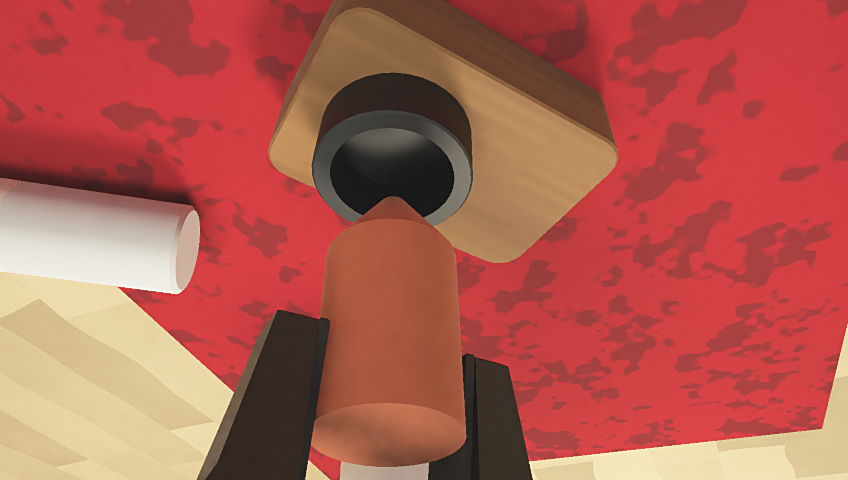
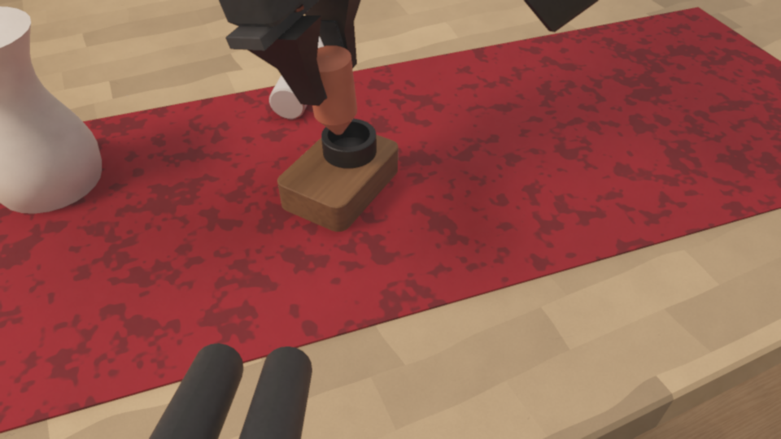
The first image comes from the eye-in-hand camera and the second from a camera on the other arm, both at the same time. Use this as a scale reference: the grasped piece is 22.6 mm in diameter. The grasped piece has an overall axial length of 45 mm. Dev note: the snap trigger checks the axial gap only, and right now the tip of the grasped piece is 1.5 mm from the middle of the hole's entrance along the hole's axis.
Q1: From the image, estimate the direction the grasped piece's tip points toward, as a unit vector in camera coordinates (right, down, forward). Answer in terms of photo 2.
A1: [0.06, 0.67, 0.74]
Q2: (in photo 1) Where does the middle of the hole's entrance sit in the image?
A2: [392, 178]
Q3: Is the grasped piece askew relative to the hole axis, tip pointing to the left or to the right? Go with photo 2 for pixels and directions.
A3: right
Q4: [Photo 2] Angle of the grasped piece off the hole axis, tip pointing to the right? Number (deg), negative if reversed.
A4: 3.3
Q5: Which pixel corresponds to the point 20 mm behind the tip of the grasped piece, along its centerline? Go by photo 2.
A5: [334, 101]
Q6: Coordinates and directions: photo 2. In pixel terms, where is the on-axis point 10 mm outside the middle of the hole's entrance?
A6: [347, 118]
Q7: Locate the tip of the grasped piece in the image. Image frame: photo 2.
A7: [338, 131]
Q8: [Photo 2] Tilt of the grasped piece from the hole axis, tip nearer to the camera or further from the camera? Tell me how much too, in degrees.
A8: 2.2° further
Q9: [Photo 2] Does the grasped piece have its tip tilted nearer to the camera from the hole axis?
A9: no
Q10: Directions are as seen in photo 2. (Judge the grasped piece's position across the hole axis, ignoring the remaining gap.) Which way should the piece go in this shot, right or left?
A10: It should go right.
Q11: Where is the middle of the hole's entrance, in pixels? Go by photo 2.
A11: [348, 134]
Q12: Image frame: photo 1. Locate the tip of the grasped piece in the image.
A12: [393, 205]
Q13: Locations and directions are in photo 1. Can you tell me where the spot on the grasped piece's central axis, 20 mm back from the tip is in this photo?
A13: [390, 291]
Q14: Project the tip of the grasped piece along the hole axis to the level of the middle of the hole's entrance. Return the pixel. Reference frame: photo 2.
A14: [338, 134]
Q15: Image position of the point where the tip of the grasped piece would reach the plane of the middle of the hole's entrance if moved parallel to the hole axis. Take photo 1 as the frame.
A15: [393, 199]
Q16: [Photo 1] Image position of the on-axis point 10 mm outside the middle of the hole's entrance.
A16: [388, 216]
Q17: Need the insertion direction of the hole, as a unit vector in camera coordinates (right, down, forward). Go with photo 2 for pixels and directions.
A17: [0.00, 0.70, 0.71]
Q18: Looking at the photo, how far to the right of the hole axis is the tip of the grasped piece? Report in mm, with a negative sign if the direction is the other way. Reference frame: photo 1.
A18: 0.6
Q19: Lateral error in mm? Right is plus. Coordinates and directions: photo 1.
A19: 0.6 mm
